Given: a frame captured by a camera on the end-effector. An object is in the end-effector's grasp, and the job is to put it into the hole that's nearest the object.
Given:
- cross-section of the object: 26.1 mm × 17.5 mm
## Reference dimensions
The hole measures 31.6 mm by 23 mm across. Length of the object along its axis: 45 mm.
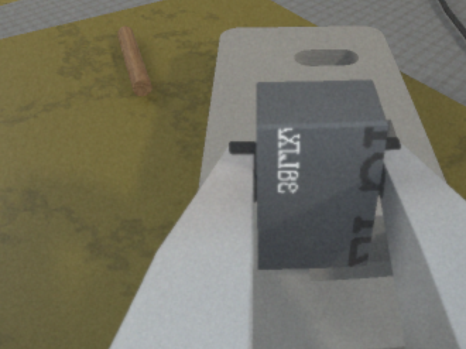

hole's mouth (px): [365, 245]
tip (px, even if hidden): [310, 244]
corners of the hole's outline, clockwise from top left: [304, 219], [413, 212], [431, 271], [310, 281]
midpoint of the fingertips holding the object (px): [314, 151]
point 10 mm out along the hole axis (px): [370, 220]
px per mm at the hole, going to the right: 3.7
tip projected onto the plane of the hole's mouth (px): [308, 262]
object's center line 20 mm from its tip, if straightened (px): [314, 188]
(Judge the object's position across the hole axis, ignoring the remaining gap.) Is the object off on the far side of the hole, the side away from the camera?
No
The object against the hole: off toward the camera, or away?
toward the camera
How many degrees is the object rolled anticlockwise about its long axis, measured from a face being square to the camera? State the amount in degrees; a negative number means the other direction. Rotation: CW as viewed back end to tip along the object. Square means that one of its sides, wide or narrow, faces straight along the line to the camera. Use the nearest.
7
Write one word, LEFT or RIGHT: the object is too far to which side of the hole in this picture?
LEFT
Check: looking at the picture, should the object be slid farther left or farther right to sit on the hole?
Farther right
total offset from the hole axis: 16.5 mm
